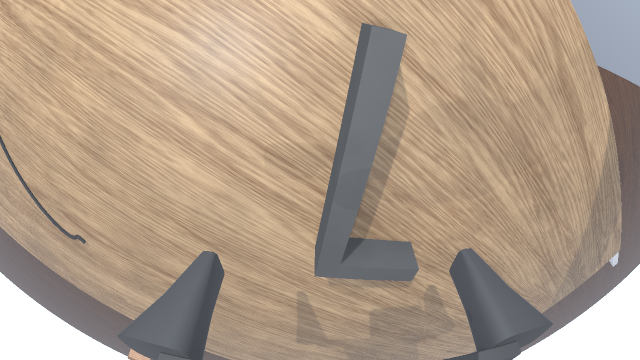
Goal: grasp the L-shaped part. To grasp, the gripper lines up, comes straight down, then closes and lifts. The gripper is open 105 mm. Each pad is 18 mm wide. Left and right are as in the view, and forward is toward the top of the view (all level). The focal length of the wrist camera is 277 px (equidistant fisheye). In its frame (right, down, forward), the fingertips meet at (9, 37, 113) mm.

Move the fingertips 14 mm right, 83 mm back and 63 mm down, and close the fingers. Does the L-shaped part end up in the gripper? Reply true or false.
false

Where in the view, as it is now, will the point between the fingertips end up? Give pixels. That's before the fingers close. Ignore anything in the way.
(348, 265)

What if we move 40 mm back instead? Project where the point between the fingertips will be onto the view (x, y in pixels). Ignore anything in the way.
(336, 310)

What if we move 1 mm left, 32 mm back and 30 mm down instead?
(333, 259)

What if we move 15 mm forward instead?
(343, 243)

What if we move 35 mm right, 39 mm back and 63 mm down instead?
(382, 227)

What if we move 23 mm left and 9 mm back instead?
(289, 278)

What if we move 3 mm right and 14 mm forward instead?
(352, 244)
